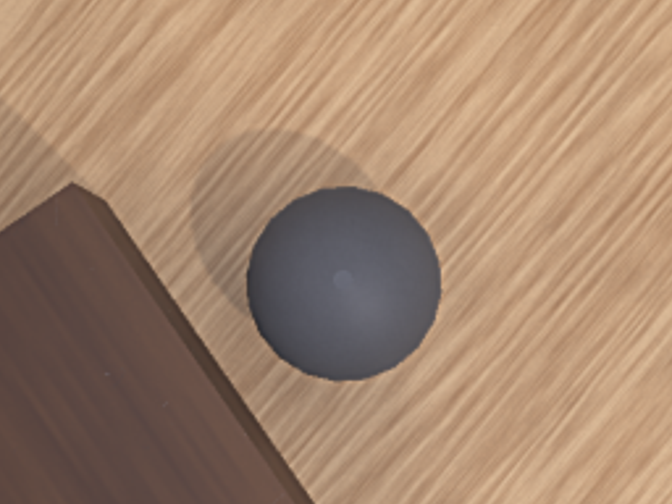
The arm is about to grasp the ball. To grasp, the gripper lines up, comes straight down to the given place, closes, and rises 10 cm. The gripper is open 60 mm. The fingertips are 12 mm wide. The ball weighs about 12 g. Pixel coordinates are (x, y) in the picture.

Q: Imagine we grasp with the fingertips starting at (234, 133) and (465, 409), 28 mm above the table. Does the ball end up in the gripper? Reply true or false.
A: false
